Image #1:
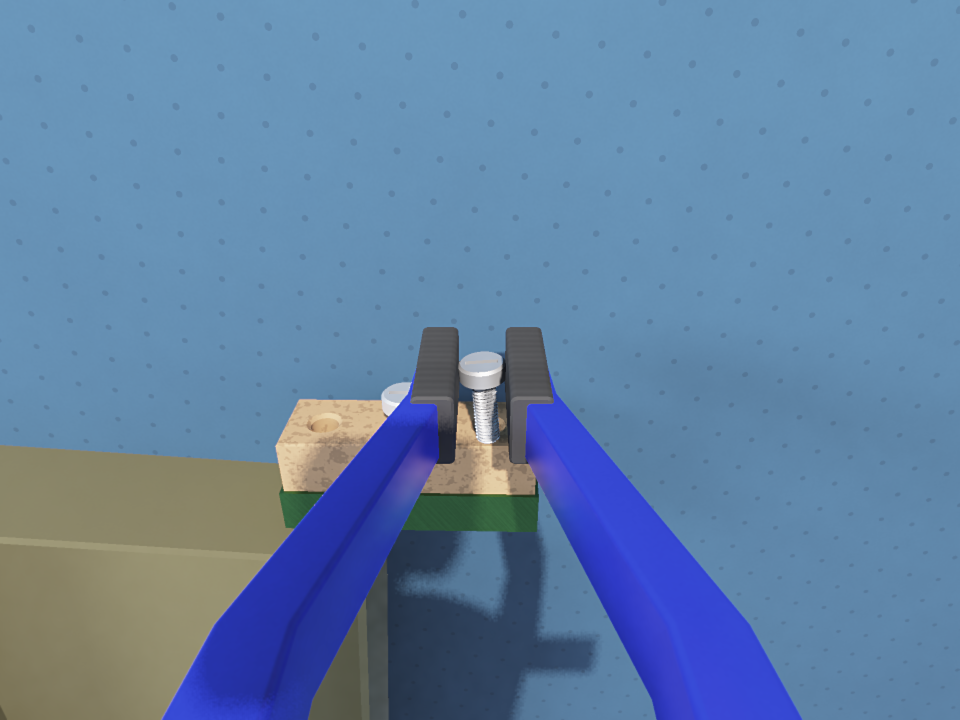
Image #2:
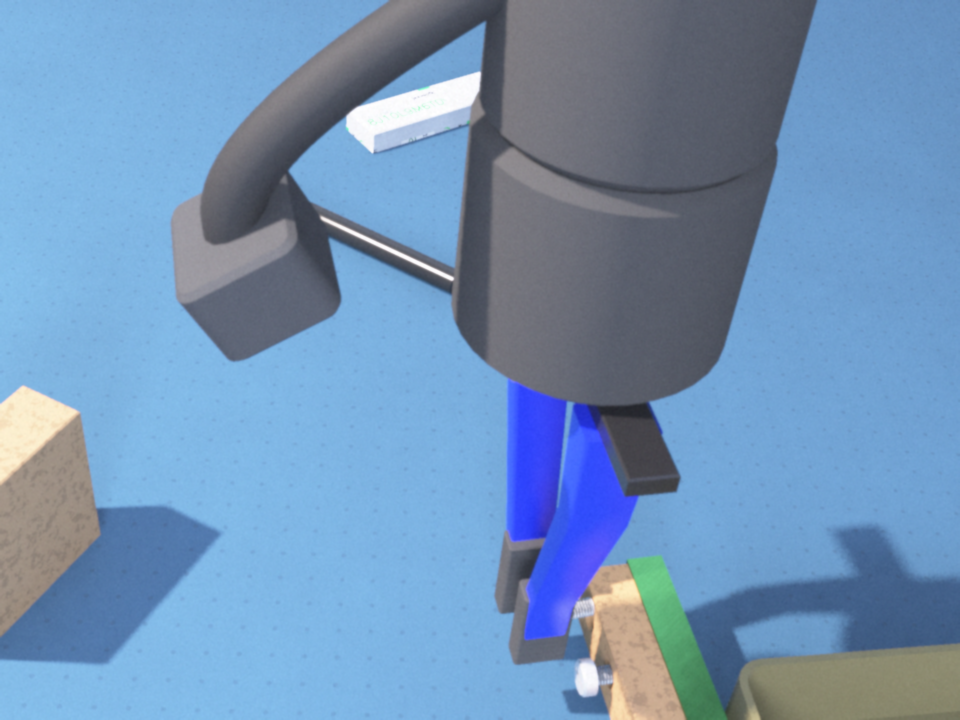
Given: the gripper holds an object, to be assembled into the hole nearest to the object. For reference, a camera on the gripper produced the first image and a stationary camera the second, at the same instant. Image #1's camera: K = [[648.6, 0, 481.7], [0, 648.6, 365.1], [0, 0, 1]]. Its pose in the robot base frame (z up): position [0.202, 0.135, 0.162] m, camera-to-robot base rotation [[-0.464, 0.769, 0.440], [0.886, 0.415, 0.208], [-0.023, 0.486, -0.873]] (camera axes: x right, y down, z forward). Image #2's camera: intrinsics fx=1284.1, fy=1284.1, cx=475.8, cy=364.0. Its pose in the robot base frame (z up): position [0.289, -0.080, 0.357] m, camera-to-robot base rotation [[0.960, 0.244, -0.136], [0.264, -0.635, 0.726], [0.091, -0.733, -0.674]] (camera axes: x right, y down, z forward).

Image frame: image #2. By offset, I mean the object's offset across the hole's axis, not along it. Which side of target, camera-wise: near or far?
Near.
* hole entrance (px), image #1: [487, 424]
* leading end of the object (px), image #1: [488, 437]
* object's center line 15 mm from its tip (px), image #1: [483, 386]
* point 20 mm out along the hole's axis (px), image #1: [488, 357]
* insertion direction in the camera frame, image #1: [0.00, 0.87, 0.49]
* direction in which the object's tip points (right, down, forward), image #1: [0.08, 0.87, 0.49]
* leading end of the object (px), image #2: [591, 606]
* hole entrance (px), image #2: [589, 618]
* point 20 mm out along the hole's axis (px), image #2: [529, 625]
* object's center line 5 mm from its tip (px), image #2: [576, 609]
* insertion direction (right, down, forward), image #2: [0.97, -0.08, 0.22]
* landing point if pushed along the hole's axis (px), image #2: [592, 606]
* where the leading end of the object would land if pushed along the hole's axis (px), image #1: [488, 438]
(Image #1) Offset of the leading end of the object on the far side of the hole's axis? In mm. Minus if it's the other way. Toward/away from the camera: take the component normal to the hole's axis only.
-6.0
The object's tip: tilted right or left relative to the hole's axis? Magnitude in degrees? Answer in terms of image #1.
4 degrees right
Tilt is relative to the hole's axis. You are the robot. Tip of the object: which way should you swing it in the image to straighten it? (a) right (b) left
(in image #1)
b
